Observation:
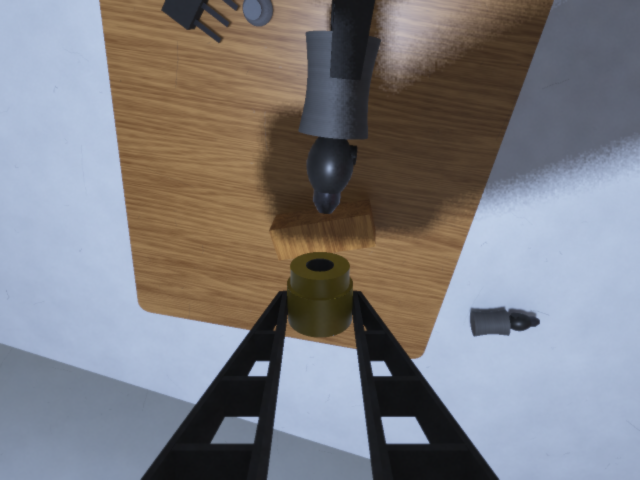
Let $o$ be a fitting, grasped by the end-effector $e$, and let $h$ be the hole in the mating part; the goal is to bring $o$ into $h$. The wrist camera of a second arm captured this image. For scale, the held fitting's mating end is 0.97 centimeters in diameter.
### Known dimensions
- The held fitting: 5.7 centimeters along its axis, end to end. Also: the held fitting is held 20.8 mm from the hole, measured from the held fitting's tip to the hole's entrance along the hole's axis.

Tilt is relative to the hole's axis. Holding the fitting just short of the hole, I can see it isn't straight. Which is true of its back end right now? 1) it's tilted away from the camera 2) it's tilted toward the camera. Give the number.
1

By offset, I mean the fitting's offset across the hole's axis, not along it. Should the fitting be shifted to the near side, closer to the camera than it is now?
Yes

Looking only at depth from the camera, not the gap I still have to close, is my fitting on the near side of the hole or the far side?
It's on the far side.

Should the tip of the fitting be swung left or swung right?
It should be swung right.
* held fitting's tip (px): (325, 211)
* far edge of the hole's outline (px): (320, 258)
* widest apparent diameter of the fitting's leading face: 14 px
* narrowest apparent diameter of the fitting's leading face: 4 px
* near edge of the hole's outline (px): (319, 271)
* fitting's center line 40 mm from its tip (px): (337, 94)
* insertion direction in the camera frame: [0.00, 0.91, 0.41]
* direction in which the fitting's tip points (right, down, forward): [-0.09, 0.93, 0.36]
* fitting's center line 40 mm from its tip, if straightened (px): (325, 94)
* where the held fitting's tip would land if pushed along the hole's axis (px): (324, 263)
